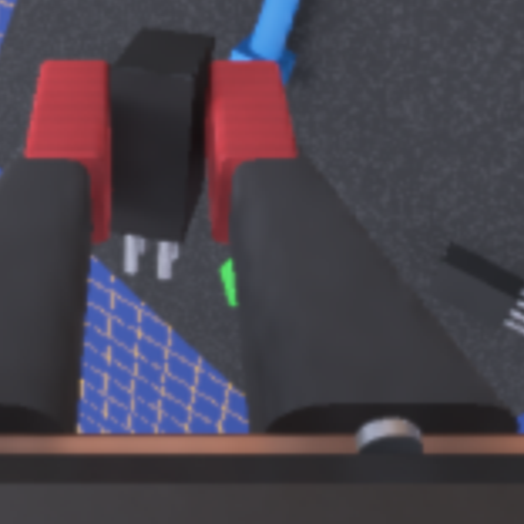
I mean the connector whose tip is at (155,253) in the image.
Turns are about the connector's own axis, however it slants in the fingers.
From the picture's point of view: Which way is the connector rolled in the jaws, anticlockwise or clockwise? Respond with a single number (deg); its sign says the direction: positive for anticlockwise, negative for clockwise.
-14
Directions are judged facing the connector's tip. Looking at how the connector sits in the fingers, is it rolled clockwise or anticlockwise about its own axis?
Anticlockwise
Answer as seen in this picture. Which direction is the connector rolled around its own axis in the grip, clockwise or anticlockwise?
Clockwise
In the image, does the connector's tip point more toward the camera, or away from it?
Away
